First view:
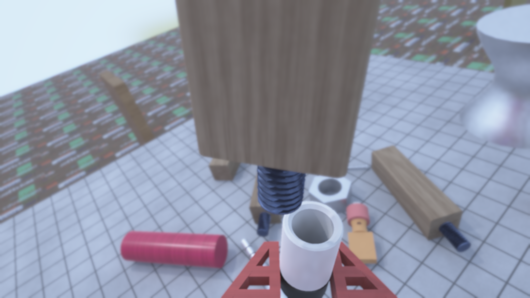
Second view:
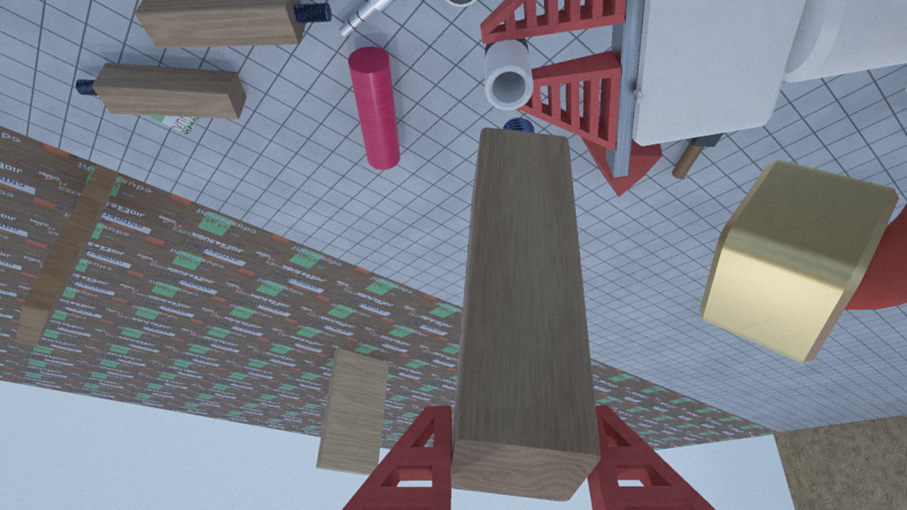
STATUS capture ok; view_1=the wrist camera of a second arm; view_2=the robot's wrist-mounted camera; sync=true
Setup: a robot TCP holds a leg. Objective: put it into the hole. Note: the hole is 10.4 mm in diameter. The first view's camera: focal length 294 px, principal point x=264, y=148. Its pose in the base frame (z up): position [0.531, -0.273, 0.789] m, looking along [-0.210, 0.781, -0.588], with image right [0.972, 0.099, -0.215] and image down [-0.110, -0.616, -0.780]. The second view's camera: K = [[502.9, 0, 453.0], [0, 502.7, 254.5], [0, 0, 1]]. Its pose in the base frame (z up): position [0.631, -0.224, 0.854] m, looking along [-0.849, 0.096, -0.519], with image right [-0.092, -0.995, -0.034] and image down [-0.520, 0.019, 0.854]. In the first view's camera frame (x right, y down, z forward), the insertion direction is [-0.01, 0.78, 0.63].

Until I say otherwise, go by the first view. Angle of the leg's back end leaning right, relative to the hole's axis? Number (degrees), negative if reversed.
-1
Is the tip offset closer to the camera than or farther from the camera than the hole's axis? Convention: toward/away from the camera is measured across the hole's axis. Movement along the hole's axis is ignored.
Closer
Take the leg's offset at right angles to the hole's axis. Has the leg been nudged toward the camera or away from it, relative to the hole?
Toward it
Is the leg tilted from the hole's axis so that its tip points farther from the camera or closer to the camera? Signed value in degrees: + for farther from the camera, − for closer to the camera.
-3
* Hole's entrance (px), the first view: x=312, y=223
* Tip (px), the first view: x=280, y=198
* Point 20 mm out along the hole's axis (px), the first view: x=324, y=161
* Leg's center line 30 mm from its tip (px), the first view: x=285, y=64
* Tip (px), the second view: x=518, y=130
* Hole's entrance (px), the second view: x=509, y=89
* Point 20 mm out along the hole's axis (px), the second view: x=511, y=123
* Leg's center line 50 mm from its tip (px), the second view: x=517, y=249
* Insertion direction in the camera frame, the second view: [0.04, -0.71, 0.70]
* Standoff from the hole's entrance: 10.5 mm
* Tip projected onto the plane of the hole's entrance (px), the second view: x=516, y=113
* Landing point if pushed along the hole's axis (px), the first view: x=278, y=228
